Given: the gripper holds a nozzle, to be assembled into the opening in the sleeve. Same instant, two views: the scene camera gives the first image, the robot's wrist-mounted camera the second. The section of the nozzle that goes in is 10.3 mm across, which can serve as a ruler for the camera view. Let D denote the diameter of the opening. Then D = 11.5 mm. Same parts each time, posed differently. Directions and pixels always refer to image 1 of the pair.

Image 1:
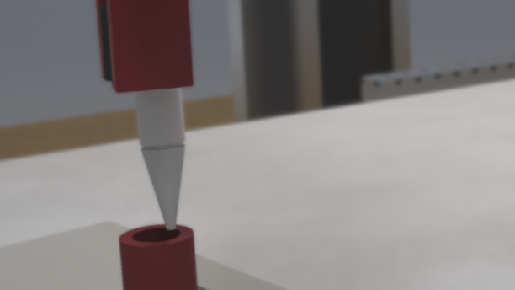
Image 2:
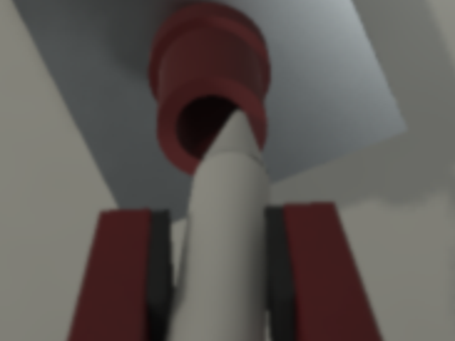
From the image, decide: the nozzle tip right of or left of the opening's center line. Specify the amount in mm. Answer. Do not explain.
right, 3.5 mm
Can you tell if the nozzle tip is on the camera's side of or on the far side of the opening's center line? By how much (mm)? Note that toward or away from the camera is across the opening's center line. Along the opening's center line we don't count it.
camera's side, 3.8 mm
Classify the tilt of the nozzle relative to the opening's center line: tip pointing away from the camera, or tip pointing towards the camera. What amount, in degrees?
towards, 5°
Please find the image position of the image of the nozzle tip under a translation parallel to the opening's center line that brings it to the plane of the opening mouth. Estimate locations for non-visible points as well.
(171, 238)
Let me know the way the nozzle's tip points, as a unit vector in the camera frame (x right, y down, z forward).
[0.09, 0.99, 0.07]

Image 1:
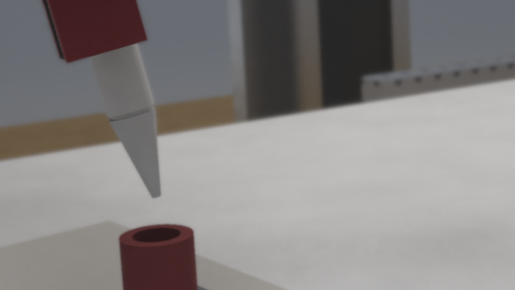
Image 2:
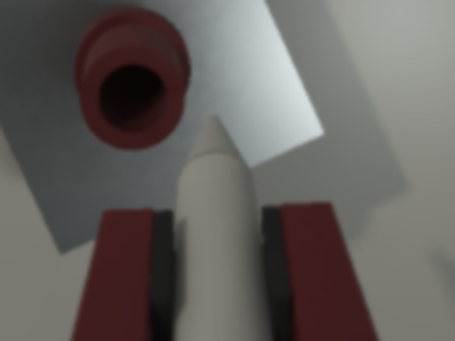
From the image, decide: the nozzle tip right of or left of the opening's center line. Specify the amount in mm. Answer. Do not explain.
right, 0.7 mm
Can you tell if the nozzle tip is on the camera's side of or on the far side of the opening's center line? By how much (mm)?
camera's side, 12.3 mm
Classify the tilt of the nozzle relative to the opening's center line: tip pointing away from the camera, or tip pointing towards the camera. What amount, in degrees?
towards, 2°
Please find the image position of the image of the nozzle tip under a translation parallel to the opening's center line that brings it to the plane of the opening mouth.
(160, 250)
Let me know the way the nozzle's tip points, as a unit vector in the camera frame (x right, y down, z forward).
[0.26, 0.95, 0.14]

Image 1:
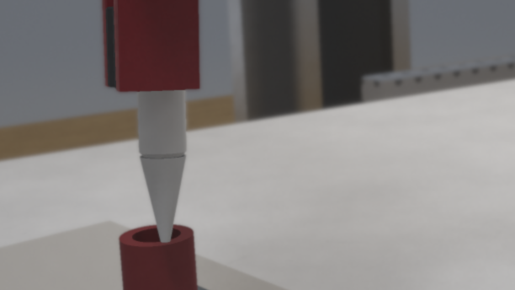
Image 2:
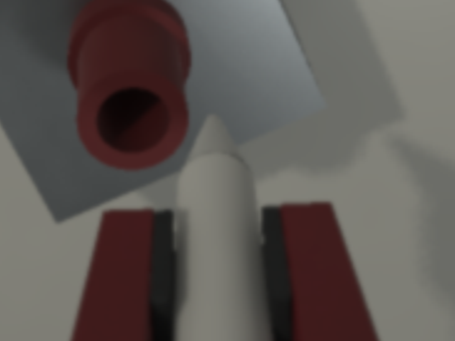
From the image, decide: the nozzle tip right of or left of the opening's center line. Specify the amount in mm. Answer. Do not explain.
right, 1.9 mm
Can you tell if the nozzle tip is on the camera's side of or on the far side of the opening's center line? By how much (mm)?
camera's side, 12.2 mm
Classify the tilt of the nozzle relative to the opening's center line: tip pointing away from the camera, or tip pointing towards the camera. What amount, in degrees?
towards, 5°
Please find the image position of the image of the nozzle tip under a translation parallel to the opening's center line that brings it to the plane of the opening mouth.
(166, 249)
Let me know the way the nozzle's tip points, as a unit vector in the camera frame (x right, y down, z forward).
[0.02, 1.00, 0.06]
